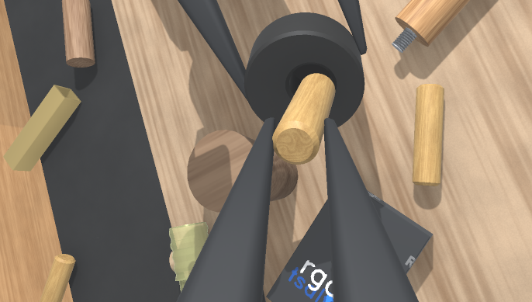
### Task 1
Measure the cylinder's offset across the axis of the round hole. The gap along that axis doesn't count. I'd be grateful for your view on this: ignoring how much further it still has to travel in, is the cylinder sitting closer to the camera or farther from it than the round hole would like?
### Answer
farther
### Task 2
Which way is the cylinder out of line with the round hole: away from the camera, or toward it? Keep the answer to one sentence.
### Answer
It is out of line away from the camera.
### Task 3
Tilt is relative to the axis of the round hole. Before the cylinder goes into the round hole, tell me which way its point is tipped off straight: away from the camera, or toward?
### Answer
Away
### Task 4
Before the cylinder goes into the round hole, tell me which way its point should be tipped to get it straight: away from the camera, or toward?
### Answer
Toward
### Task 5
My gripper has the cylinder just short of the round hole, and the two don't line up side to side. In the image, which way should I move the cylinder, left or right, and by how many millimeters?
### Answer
Left, 3 mm
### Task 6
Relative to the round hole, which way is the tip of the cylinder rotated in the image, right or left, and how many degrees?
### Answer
Right, 7 degrees
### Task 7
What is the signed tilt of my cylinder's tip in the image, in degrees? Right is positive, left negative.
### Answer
7°
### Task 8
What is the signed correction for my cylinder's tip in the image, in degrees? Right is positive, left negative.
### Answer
-7°
